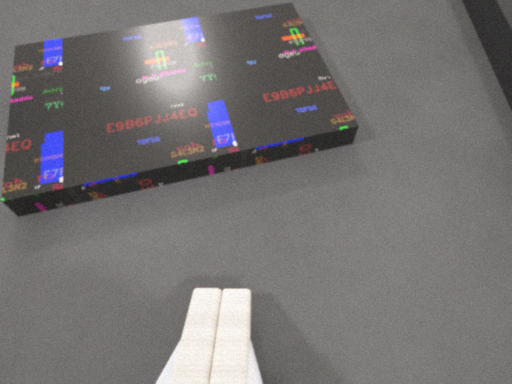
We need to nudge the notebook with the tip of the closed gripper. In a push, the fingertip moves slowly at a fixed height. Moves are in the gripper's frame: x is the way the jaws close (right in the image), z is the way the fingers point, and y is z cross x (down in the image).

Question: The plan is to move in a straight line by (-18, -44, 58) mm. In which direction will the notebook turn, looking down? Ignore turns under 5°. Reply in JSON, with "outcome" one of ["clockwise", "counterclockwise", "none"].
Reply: {"outcome": "none"}
